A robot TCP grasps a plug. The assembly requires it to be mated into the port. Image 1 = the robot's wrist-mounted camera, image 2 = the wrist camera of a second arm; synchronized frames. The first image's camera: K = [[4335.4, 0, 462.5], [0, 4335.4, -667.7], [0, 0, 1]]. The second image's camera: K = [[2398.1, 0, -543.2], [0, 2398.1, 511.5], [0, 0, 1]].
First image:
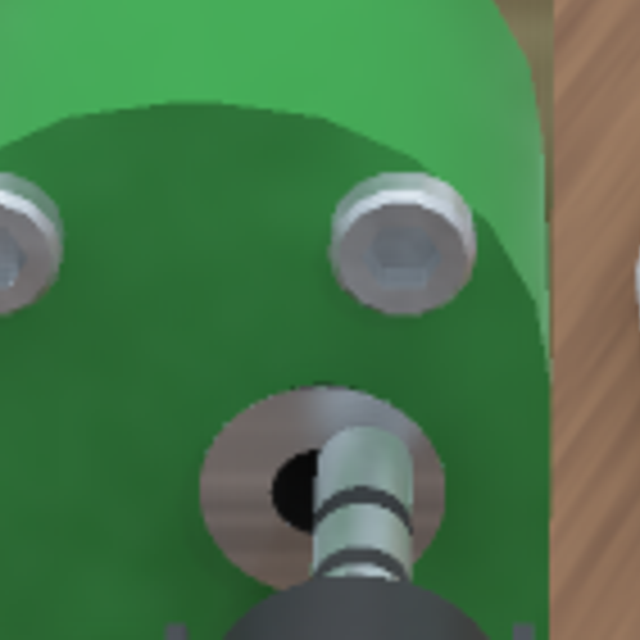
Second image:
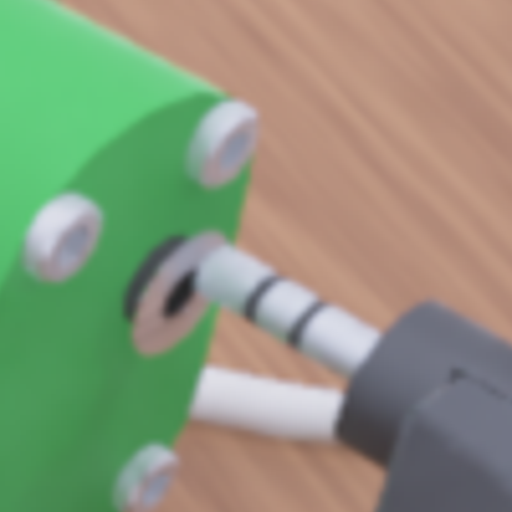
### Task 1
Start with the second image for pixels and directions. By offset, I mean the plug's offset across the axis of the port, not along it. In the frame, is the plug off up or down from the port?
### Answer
up
